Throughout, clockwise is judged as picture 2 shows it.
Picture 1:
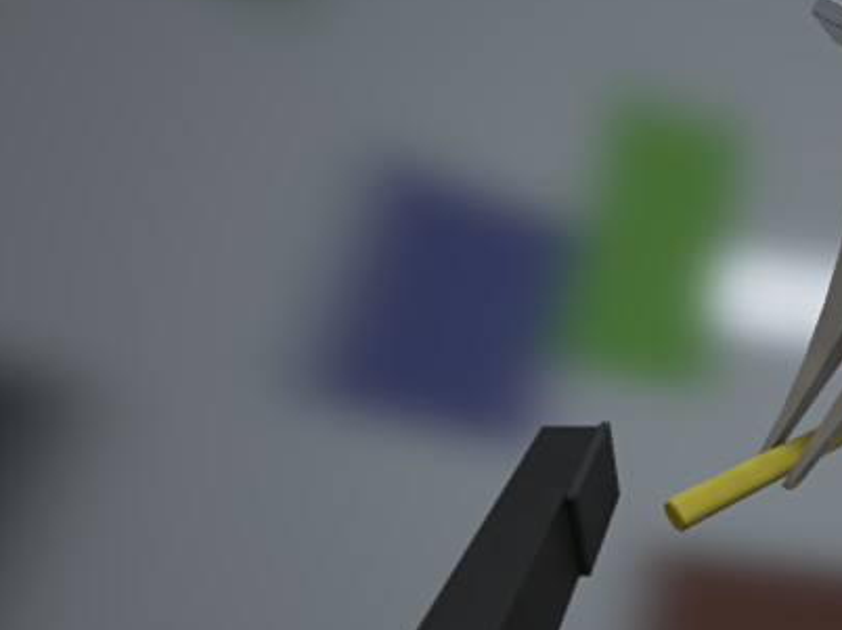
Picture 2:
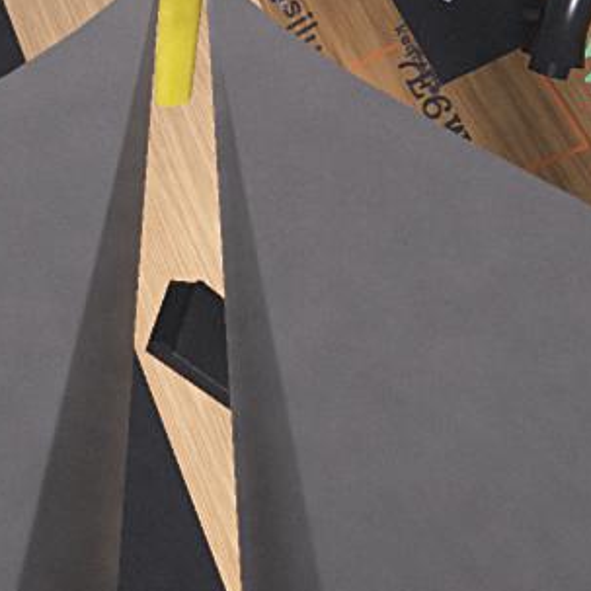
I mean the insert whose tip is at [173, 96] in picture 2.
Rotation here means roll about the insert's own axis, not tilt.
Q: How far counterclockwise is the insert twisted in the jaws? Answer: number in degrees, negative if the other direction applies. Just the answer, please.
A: 18

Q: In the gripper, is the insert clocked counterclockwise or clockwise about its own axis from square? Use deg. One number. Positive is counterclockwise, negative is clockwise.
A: 18
